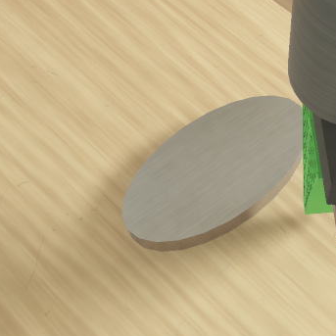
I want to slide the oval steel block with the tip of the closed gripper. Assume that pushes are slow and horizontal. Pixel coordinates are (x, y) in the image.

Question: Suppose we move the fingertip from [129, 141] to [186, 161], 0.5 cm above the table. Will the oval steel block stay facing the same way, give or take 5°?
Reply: Yes.
